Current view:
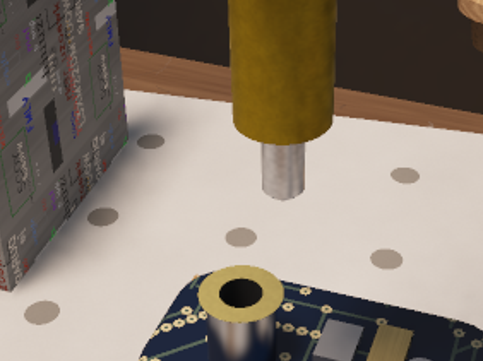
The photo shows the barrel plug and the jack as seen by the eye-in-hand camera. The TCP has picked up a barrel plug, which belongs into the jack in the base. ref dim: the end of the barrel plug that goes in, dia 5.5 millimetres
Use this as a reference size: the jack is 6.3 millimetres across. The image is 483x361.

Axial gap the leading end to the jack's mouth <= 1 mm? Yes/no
No
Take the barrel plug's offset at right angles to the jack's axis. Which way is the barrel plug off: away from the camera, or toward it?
toward
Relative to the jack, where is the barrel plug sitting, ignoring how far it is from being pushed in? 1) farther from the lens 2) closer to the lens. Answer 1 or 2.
2
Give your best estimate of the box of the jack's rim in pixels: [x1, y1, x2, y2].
[218, 278, 263, 308]
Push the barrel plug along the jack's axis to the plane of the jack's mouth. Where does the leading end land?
(282, 307)
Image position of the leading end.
(283, 191)
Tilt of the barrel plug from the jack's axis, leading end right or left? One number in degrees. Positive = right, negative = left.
1
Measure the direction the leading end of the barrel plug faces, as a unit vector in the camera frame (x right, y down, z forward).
[0.00, 0.83, 0.55]
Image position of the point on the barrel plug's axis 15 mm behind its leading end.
(282, 89)
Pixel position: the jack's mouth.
(241, 293)
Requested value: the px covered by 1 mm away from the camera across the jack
4.7
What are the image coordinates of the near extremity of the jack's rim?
(240, 308)
